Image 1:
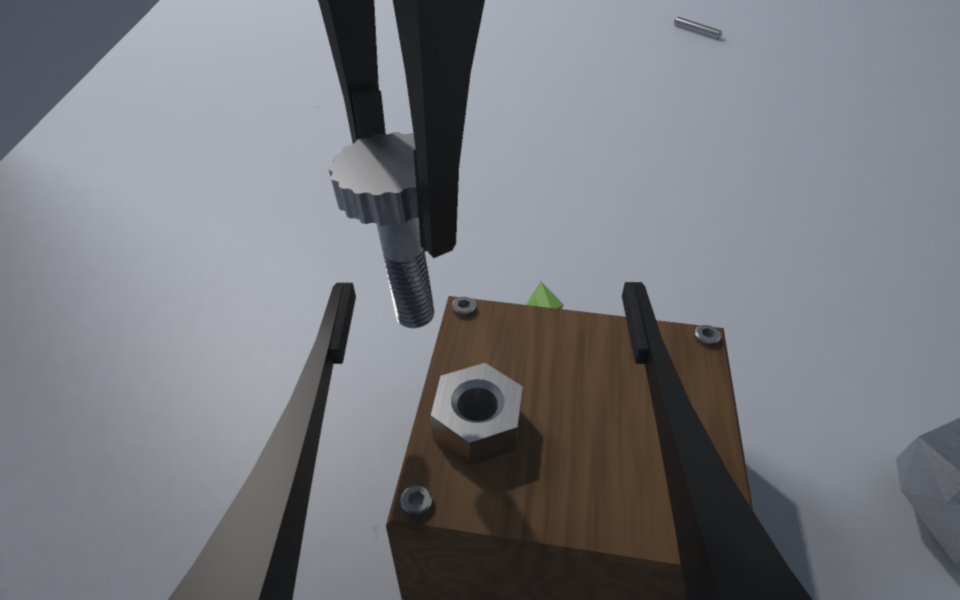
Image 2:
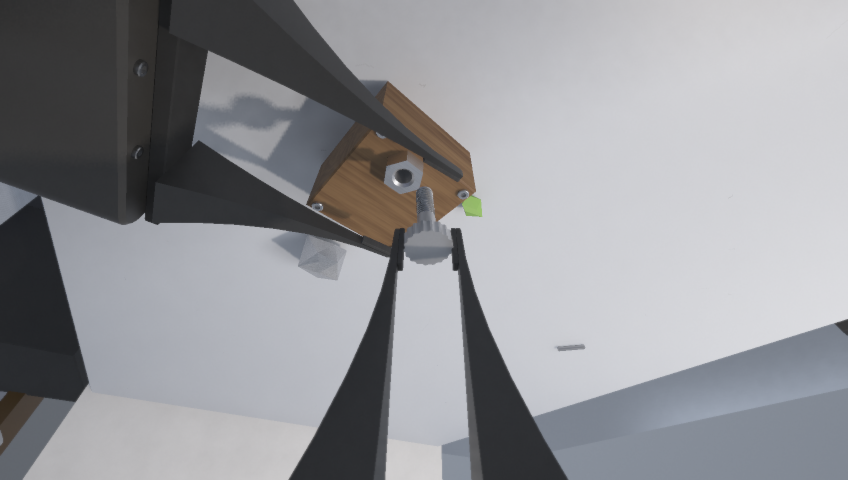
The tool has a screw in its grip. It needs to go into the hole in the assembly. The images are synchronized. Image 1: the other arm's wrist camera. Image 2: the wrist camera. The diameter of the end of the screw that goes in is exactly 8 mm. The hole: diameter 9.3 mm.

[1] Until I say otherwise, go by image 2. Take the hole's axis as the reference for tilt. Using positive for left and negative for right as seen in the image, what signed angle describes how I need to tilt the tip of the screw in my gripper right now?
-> -3°
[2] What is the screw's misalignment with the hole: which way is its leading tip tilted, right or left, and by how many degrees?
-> Left, 3 degrees
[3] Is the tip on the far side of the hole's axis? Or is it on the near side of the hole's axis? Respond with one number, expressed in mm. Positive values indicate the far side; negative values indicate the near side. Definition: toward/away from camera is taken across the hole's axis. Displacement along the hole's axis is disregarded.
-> -8.8
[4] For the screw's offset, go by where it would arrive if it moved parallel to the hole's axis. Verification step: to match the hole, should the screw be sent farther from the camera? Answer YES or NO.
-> YES
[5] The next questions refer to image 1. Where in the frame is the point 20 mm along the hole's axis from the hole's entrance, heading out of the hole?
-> (478, 342)
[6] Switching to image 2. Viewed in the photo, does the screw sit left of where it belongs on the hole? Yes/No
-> No
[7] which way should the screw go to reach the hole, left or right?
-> left
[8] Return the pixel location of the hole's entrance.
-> (403, 178)
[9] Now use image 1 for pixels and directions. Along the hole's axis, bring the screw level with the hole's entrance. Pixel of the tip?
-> (422, 382)
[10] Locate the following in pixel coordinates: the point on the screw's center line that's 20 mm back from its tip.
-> (401, 239)
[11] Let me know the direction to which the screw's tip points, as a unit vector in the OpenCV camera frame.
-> [0.06, 0.71, 0.70]
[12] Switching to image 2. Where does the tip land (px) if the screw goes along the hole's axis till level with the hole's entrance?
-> (424, 165)
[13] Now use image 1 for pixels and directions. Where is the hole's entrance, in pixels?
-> (477, 400)
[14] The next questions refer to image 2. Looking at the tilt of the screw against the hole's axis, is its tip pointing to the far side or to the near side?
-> Far side
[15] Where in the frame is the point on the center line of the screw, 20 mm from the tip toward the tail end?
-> (426, 221)
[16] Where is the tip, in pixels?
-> (424, 193)
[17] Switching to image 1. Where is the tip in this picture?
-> (415, 315)
